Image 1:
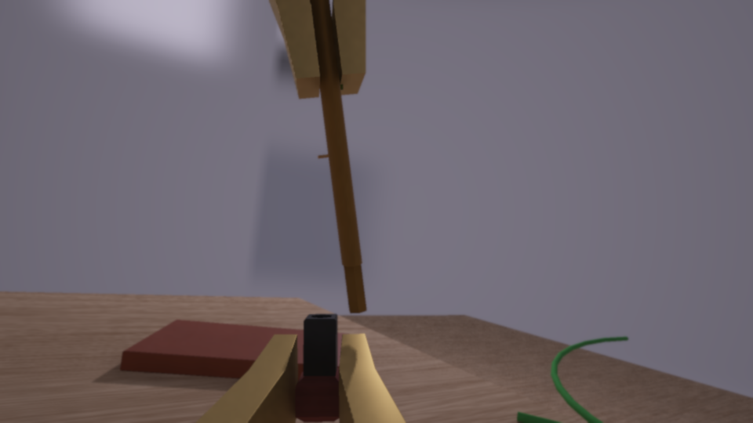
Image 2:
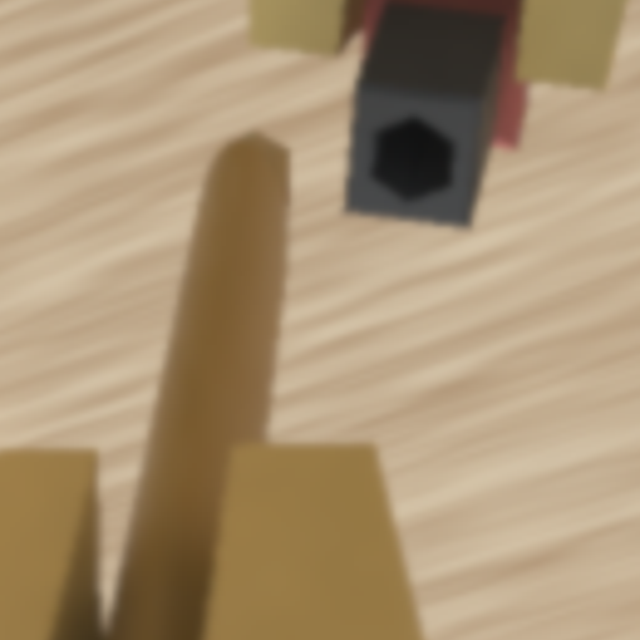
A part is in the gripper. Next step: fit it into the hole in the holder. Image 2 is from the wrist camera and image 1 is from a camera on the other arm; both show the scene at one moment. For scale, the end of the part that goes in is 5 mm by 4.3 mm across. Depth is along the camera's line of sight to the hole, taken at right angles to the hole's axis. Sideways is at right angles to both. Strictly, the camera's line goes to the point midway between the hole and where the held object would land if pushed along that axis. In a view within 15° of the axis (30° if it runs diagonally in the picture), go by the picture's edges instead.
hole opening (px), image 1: (321, 316)
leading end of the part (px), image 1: (358, 311)
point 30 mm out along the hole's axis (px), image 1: (322, 196)
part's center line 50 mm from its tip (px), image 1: (333, 114)
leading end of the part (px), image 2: (254, 168)
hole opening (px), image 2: (411, 159)
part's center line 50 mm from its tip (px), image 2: (185, 588)
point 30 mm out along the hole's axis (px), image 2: (328, 423)
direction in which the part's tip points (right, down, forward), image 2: [-0.05, -0.16, 0.99]
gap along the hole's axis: 1.0 mm
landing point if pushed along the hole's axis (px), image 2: (257, 161)
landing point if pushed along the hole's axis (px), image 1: (358, 315)
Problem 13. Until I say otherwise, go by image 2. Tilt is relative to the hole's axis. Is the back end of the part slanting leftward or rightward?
It slants rightward.
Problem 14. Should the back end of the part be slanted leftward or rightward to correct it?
It should be slanted leftward.
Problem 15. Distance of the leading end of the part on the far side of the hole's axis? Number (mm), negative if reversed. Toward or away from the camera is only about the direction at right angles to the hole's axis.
+3.7
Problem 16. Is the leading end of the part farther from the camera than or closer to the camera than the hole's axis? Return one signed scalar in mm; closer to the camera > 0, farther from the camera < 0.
-3.7
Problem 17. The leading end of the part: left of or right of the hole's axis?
left
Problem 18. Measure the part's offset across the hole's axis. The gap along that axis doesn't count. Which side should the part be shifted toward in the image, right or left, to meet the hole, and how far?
Right, 8.5 mm
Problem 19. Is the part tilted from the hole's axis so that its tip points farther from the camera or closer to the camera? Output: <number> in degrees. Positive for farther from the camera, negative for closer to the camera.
+8
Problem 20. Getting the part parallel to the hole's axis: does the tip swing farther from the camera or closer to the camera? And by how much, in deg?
closer, 8 degrees
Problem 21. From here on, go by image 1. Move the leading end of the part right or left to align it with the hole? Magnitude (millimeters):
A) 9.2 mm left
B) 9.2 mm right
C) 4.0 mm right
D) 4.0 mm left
A
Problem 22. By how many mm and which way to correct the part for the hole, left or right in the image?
9.2 mm left
